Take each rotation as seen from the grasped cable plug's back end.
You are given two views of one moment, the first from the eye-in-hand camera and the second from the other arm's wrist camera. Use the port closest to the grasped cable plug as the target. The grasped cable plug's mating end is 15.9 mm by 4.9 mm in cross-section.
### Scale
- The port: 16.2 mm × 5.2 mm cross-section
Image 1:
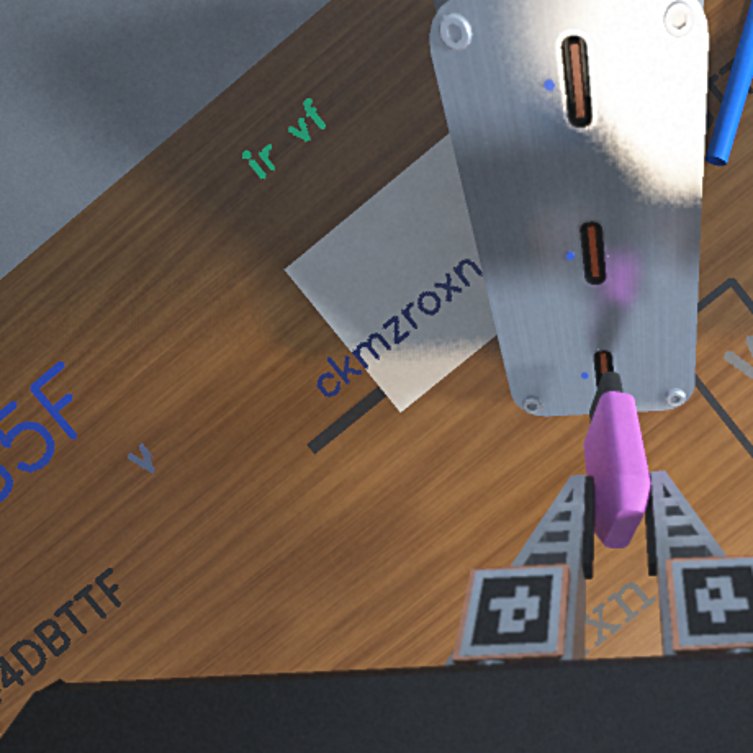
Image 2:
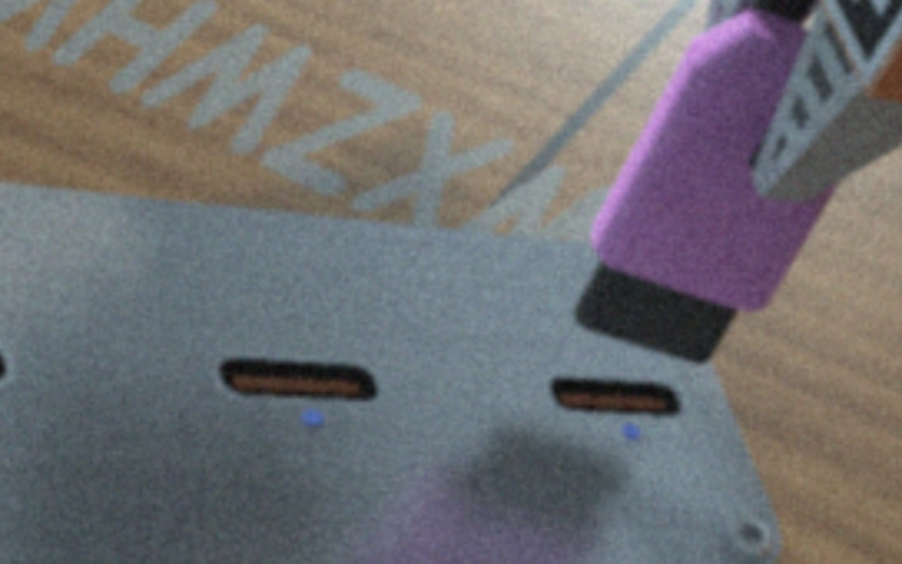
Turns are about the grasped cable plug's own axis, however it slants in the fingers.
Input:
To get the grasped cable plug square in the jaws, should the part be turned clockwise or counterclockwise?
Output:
counterclockwise
